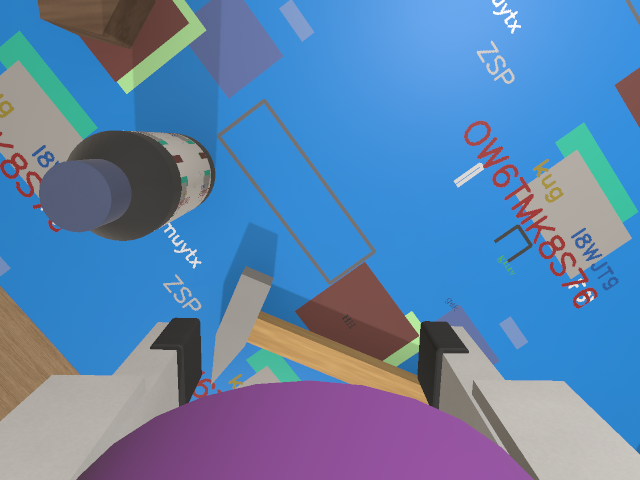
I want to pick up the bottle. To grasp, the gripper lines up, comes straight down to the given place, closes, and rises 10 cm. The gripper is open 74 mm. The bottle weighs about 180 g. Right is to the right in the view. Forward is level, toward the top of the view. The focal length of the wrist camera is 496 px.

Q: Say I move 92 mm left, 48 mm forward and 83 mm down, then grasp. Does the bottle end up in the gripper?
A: Yes
